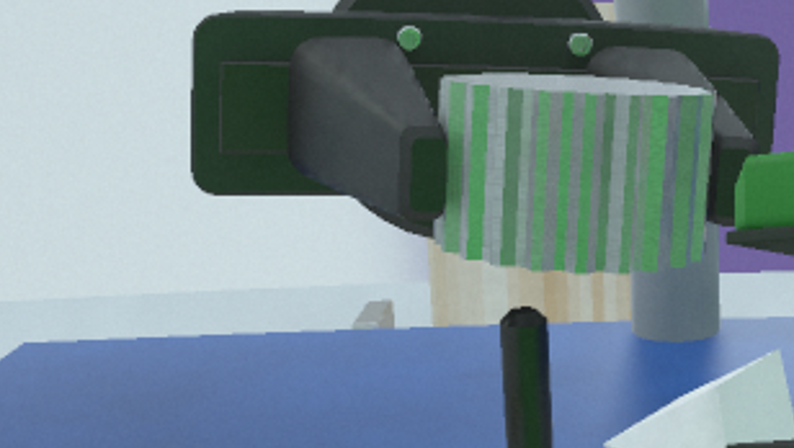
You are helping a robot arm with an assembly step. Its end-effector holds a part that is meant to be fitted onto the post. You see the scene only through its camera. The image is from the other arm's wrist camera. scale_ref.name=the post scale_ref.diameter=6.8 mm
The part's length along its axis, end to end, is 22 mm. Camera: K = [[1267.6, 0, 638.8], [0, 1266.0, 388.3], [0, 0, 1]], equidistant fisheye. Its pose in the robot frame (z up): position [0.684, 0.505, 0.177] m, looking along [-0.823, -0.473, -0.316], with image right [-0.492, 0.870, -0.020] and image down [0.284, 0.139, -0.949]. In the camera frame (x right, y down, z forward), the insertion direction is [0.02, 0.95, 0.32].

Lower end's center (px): (569, 245)
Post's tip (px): (523, 310)
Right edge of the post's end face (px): (536, 309)
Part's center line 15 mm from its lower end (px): (575, 132)
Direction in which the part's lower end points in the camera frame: [-0.06, 0.95, 0.30]
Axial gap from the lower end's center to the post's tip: 10 mm
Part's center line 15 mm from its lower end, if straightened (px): (566, 132)
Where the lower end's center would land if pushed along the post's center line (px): (572, 321)
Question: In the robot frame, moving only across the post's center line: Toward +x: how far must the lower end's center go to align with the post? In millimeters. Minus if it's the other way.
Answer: -2
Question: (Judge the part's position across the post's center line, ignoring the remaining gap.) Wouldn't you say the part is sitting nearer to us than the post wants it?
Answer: Yes
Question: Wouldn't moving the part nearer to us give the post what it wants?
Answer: No
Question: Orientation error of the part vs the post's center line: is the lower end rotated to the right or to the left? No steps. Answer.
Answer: Left
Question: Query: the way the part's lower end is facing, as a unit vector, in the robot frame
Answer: [0.06, -0.06, -1.00]
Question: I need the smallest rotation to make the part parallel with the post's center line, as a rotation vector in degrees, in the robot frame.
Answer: [4, 3, 0]
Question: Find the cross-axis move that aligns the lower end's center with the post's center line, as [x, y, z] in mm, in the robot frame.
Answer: [-2.1, -9.5, 0.0]
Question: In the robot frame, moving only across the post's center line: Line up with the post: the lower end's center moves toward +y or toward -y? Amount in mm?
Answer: 9 mm -y
